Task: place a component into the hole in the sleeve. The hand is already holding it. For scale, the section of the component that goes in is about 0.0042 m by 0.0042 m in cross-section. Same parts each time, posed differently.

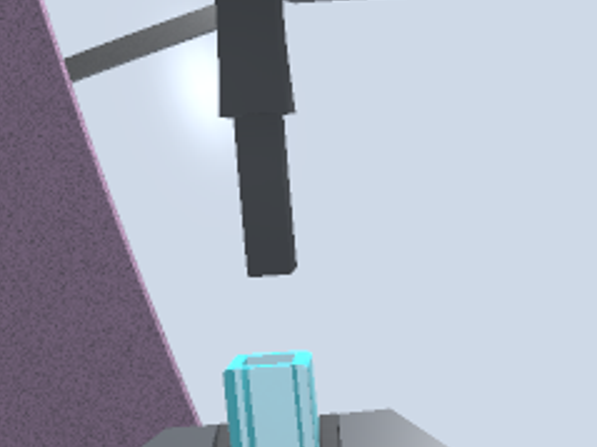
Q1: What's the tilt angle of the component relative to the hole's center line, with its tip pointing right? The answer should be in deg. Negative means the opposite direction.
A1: 0.4
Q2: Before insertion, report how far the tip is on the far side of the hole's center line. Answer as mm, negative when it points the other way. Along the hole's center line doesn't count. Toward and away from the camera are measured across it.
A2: 0.5

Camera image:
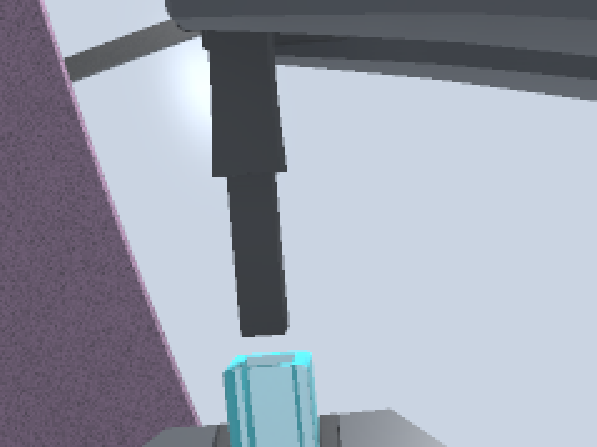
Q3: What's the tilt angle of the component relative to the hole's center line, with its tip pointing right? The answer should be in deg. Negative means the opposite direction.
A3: 0.0
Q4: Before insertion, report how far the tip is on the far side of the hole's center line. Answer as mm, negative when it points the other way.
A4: 0.0

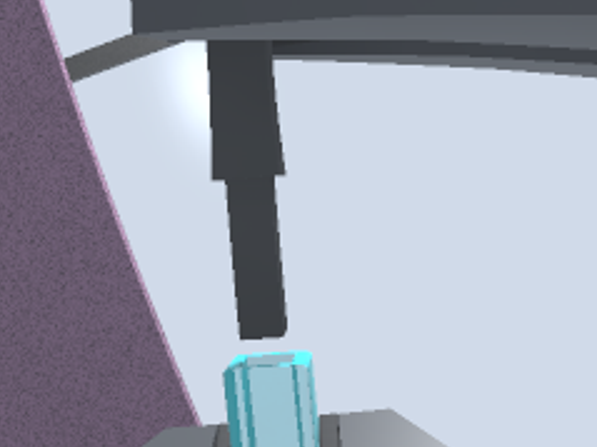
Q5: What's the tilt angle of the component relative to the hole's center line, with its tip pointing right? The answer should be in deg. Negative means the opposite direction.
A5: 0.1
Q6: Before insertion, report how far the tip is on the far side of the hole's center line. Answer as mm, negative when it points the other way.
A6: 0.2

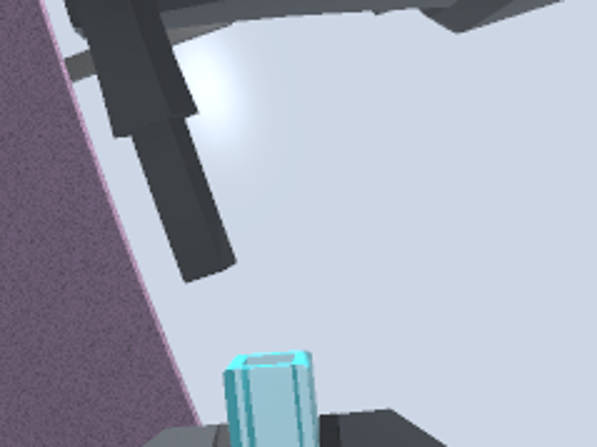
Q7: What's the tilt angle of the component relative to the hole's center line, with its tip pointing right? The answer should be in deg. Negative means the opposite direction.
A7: 15.3
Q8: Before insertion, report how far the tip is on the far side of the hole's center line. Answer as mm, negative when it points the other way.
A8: 0.8

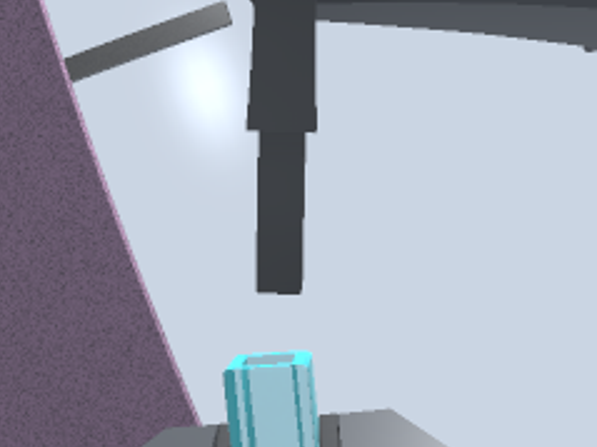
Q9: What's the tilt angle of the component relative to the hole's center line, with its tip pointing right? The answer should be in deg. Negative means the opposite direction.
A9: -5.7

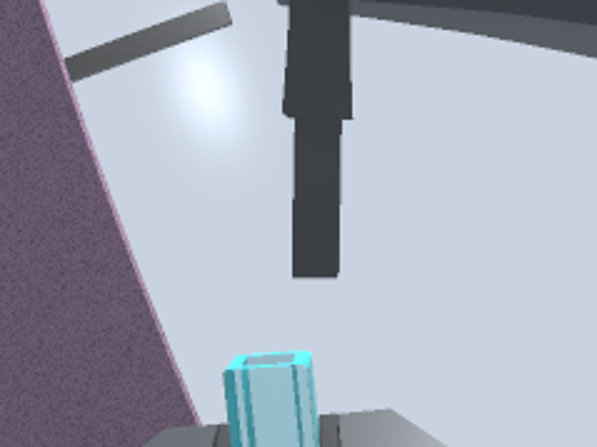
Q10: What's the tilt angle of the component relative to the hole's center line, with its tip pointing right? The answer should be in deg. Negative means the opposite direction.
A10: -5.7

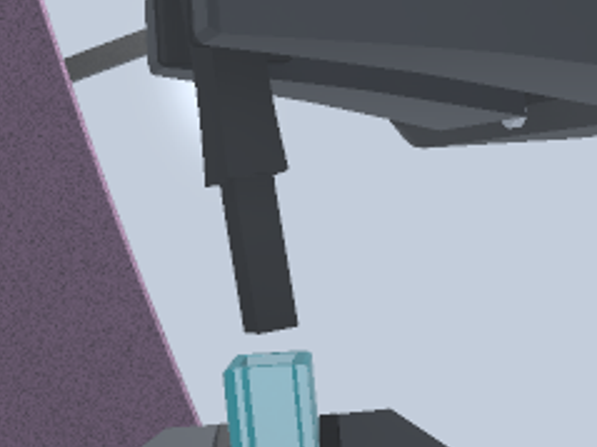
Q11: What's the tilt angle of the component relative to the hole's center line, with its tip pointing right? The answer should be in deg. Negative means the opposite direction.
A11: 4.4
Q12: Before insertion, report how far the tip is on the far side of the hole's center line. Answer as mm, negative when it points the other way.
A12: 2.6

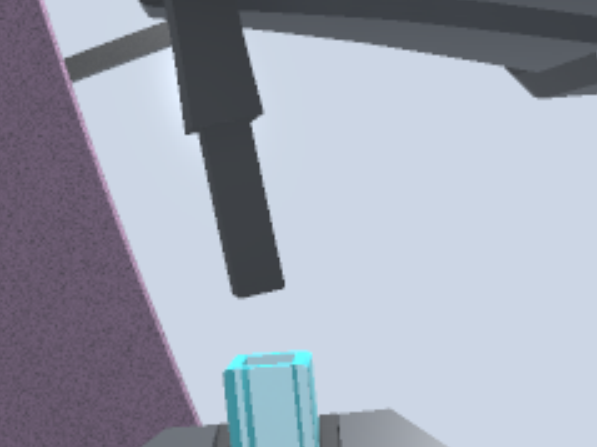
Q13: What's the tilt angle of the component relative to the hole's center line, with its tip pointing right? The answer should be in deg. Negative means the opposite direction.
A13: 7.2
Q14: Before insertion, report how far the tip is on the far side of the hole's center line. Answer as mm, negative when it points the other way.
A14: -6.1
